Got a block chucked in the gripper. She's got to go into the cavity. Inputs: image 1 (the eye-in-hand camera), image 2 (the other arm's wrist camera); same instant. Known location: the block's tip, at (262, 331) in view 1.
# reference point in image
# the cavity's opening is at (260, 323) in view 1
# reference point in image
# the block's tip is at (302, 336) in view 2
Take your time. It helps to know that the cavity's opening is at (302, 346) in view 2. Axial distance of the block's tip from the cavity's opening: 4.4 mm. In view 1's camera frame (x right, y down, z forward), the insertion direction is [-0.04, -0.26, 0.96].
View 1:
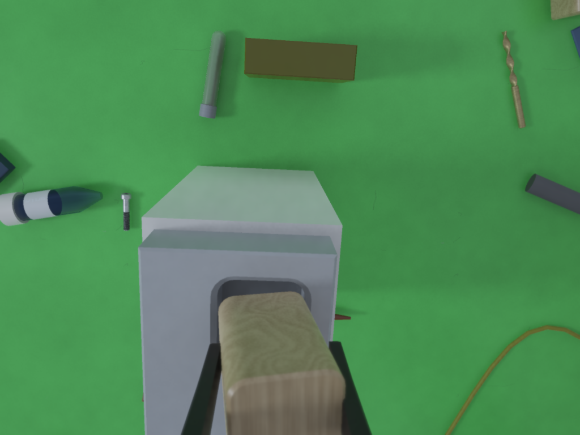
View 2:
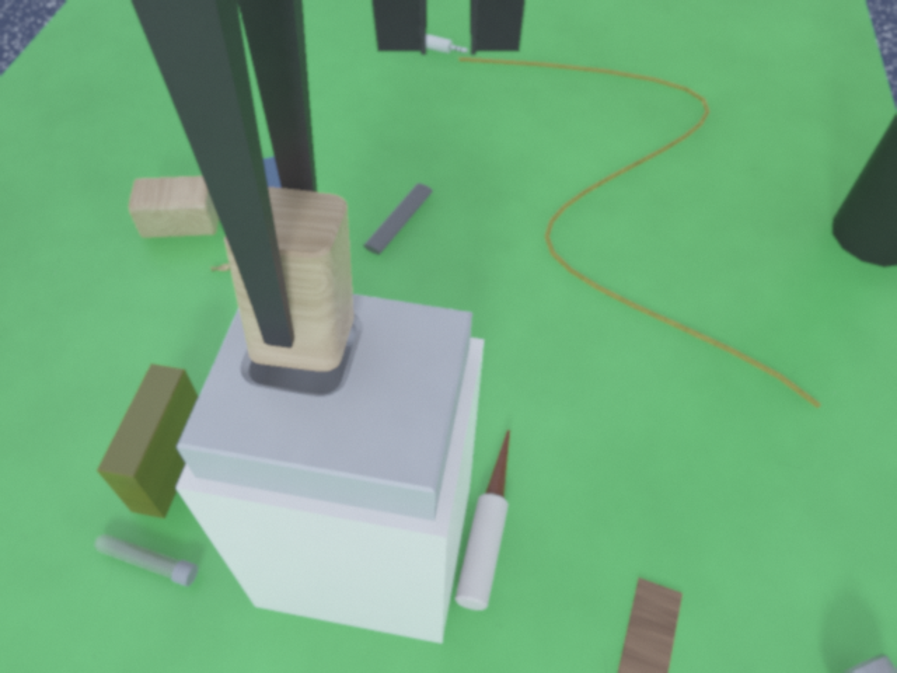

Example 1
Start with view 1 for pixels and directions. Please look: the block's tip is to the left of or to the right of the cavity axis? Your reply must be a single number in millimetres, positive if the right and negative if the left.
+0.9

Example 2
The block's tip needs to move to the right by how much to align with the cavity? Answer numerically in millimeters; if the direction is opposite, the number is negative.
-0.9

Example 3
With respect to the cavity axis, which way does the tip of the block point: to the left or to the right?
Left

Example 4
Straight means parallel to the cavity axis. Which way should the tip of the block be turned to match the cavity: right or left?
Right

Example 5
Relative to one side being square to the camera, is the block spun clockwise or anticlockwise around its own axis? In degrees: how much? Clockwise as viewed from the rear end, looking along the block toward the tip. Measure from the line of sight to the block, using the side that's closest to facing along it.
12.3° clockwise

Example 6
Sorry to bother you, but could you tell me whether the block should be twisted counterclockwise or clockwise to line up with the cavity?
Clockwise
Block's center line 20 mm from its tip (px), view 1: (272, 367)
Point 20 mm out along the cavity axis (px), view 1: (258, 357)
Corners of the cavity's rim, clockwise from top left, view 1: (216, 281), (306, 284), (301, 363), (215, 361)
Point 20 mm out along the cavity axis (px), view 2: (292, 306)
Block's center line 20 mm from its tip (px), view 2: (296, 286)
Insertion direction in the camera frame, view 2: [-0.02, 0.58, 0.81]
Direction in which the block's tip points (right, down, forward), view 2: [-0.05, 0.70, 0.71]
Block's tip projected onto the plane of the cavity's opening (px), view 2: (304, 344)
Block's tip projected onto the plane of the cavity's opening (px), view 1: (262, 324)

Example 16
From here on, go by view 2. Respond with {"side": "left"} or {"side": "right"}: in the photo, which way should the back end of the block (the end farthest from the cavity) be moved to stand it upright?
{"side": "left"}
